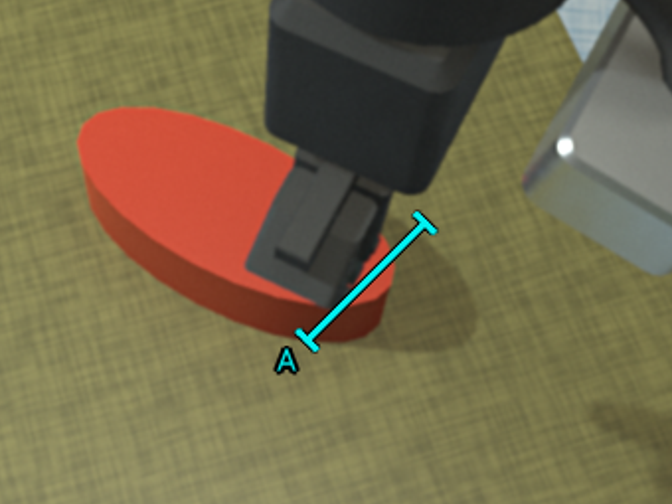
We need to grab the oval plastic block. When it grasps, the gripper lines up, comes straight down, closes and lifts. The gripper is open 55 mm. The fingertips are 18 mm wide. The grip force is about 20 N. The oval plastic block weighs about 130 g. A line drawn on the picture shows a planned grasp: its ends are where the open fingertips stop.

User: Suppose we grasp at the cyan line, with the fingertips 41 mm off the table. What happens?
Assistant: The fingers miss it, and close on air.
